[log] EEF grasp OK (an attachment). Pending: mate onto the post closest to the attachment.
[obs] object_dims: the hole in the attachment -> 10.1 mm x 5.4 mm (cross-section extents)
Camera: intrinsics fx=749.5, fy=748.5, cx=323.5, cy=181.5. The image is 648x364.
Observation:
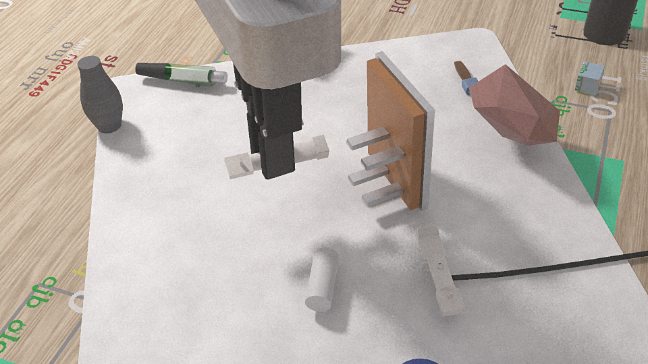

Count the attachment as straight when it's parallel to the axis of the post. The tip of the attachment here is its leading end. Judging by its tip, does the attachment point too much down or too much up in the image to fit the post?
down
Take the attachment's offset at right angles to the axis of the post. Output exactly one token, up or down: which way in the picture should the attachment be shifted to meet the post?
down
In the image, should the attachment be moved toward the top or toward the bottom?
Bottom
